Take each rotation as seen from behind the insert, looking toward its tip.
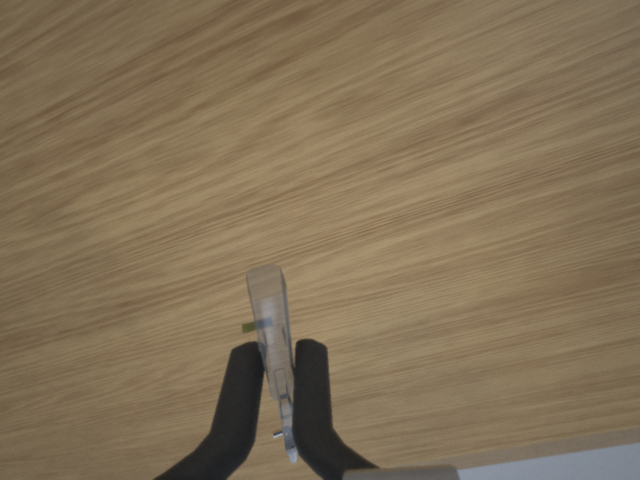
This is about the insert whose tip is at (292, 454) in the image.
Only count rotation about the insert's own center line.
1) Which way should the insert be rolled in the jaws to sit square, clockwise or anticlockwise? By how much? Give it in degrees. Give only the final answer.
16° clockwise

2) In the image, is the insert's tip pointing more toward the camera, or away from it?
Away
